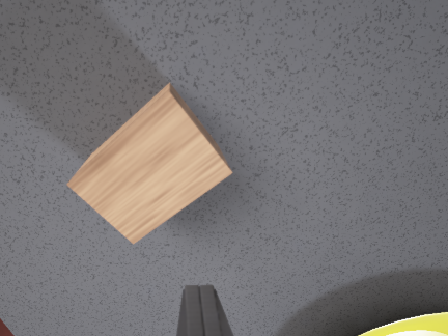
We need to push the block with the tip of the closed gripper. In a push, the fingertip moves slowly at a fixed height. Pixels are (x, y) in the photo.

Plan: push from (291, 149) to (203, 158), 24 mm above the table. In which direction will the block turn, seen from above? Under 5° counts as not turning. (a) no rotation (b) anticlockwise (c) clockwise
a
